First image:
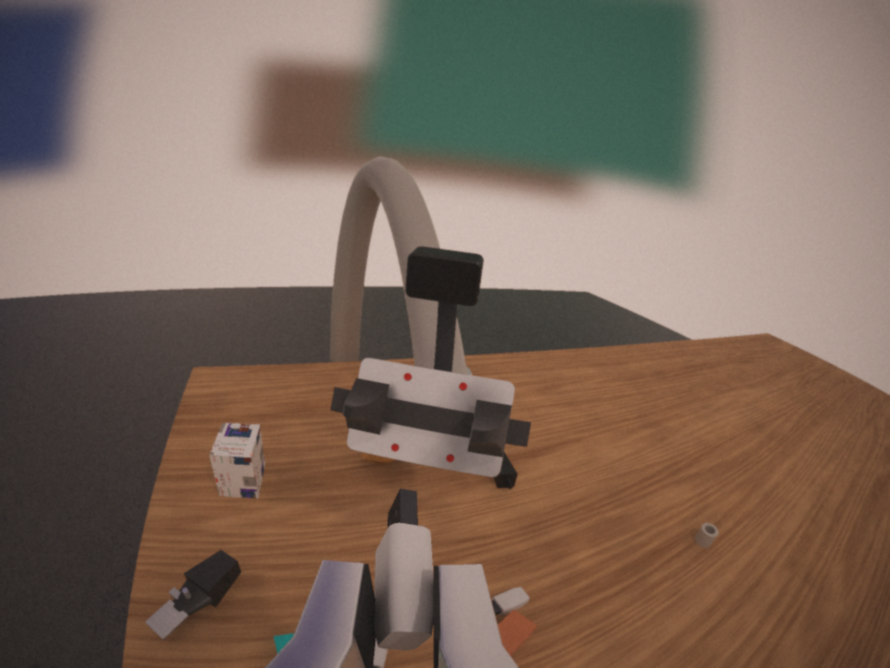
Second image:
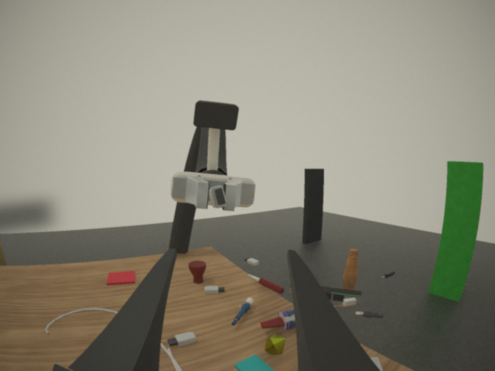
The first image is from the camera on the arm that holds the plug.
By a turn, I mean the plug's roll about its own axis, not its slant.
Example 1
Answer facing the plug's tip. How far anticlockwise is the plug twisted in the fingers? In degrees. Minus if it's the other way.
19
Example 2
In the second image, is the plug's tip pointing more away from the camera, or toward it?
toward
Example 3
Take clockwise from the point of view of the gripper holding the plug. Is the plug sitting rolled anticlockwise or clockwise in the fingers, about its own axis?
clockwise
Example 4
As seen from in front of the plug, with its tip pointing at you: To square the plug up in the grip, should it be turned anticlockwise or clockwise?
clockwise
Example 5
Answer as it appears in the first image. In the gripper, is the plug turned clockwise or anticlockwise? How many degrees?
clockwise, 19°
